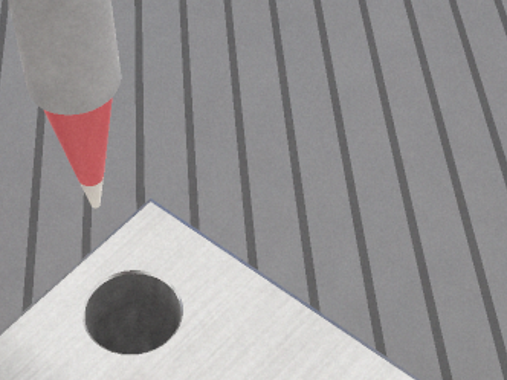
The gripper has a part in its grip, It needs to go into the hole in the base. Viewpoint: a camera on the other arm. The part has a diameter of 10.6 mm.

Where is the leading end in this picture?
(95, 204)
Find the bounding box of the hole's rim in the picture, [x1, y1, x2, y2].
[84, 272, 180, 352]
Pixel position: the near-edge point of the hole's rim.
(139, 352)
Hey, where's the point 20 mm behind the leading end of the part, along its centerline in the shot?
(76, 93)
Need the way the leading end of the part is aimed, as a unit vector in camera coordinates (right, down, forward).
[0.14, 0.65, 0.75]
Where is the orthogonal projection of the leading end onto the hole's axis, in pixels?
(117, 218)
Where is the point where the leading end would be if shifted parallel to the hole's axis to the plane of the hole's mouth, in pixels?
(112, 298)
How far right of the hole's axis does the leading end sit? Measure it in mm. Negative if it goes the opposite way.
-2.4
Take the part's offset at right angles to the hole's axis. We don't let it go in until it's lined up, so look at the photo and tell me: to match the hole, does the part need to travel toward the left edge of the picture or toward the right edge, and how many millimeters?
Toward the right edge, 2.4 mm
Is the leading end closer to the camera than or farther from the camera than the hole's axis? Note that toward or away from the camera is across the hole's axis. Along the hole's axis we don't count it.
Farther
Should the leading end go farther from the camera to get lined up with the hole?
No
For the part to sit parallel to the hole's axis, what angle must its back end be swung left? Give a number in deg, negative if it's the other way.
0
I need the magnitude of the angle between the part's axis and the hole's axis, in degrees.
0
